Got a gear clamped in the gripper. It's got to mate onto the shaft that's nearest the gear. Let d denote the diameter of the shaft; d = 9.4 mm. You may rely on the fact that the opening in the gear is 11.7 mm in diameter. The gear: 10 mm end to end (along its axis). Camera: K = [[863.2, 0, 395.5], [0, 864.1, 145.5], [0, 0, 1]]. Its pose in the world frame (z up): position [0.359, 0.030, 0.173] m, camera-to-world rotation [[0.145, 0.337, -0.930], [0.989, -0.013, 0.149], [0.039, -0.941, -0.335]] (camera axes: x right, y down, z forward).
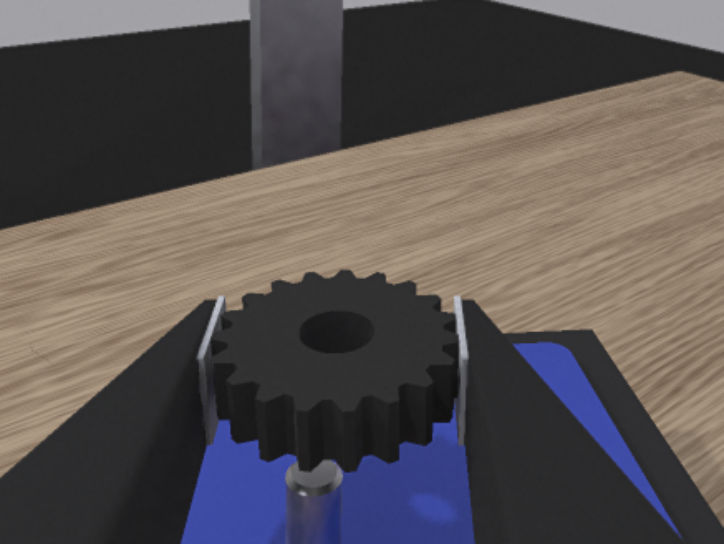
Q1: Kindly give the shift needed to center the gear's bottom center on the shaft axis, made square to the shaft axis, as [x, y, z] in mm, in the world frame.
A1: [0.2, -3.7, 0.0]
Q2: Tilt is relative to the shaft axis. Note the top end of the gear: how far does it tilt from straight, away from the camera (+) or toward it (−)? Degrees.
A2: -2°
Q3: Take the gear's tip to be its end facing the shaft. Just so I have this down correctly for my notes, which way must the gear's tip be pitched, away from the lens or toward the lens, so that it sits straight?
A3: Toward
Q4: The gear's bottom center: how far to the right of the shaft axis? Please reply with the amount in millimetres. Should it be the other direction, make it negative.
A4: 4
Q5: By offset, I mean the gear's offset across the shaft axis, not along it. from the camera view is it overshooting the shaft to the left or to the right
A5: to the right
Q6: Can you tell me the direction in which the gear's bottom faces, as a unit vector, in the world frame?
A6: [-0.02, 0.04, -1.00]
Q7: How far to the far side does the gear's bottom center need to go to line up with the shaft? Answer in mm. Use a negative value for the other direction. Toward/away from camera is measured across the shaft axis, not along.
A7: 0
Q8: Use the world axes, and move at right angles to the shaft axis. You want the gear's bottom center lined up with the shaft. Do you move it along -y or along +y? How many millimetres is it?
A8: 4 mm -y
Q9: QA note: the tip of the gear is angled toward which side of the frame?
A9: Right
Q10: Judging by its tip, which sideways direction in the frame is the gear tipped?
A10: Right
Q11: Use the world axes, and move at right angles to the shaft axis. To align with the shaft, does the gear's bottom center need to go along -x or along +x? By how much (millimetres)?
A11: 0 mm
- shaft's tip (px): [314, 471]
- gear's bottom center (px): [338, 386]
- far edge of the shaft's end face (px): [314, 455]
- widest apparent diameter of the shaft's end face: 46 px
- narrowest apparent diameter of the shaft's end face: 31 px
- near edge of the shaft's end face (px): [313, 487]
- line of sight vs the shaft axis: 50 deg
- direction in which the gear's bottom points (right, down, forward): [0.00, 0.93, 0.36]
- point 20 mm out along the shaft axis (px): [315, 366]
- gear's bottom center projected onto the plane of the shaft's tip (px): [336, 468]
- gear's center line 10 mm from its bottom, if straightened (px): [339, 331]
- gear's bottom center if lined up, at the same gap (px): [314, 388]
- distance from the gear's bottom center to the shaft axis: 4 mm
